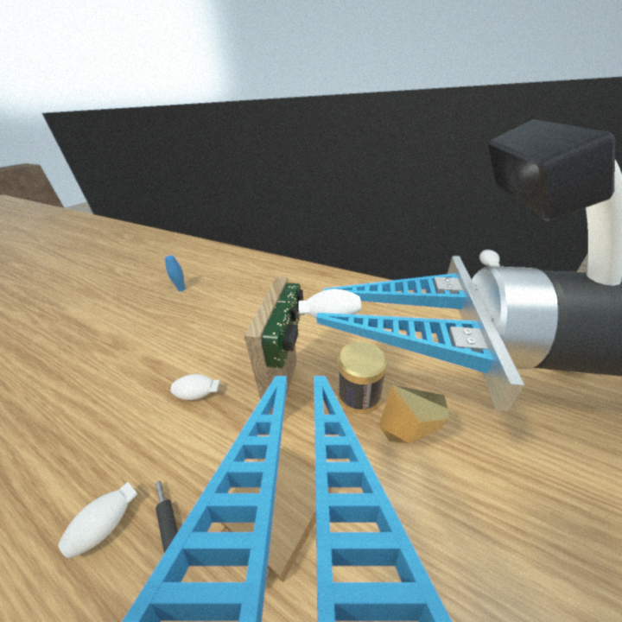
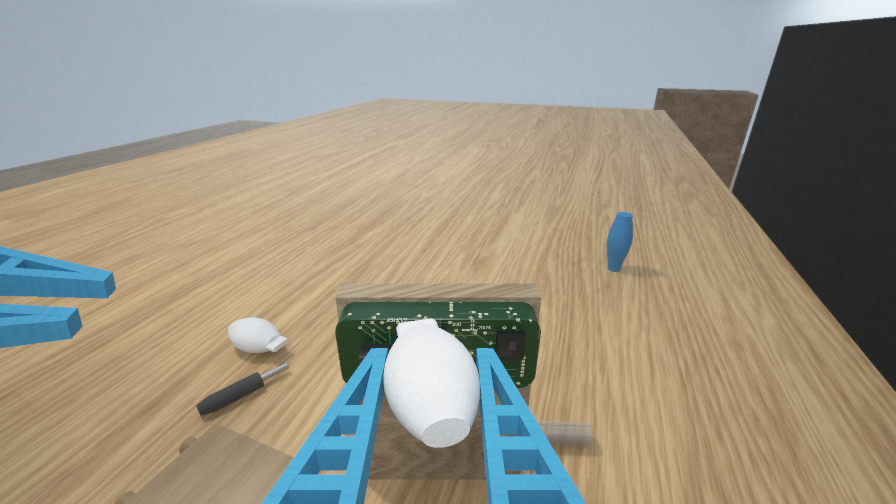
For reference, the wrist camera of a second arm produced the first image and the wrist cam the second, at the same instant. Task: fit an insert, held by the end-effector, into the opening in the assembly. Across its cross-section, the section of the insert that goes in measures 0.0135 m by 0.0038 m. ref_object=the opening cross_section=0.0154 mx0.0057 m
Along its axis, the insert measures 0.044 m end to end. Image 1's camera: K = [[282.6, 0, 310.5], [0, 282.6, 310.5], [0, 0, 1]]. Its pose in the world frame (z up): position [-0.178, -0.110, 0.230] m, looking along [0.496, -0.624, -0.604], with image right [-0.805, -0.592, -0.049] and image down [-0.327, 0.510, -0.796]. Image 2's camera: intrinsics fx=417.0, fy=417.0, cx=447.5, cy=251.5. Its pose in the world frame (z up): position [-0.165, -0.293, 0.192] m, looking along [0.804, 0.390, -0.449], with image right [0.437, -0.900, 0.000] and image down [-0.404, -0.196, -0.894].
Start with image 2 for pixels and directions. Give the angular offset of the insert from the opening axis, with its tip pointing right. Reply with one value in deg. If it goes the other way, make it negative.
-12.8

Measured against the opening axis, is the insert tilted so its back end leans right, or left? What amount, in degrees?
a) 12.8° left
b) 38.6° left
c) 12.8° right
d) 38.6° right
c

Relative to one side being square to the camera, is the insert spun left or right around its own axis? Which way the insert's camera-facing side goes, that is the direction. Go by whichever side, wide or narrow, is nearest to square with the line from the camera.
Right
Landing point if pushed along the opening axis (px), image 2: (416, 322)
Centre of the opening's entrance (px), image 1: (295, 337)
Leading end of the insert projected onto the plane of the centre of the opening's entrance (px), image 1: (297, 307)
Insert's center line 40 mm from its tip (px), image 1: (353, 303)
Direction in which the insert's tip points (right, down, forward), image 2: [-0.23, -0.43, 0.87]

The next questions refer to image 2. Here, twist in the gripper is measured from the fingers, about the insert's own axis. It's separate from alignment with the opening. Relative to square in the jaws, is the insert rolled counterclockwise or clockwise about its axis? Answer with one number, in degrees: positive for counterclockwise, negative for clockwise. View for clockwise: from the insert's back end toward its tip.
0.0
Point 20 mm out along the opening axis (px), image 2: (377, 411)

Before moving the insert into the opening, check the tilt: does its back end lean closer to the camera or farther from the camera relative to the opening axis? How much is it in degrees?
Closer, 2.7°

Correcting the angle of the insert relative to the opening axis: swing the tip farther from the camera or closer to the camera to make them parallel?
Closer
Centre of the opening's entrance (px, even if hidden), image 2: (386, 367)
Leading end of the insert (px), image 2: (416, 325)
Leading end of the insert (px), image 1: (299, 307)

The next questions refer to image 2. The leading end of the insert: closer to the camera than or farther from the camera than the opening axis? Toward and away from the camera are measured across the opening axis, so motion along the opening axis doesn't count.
Closer

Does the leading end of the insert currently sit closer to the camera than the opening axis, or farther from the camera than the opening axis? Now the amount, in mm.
Closer, 21.2 mm
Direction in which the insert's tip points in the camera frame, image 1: [-1.00, 0.07, 0.00]
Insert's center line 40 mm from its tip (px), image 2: (442, 419)
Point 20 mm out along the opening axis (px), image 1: (322, 340)

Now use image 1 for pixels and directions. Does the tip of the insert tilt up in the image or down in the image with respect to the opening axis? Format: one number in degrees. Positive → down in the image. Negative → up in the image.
8.7

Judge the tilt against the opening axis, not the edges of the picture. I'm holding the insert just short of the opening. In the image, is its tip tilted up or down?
Down

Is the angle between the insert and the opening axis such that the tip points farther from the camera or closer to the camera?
Closer

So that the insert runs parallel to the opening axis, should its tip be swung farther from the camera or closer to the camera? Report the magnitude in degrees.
Farther, 9.8°
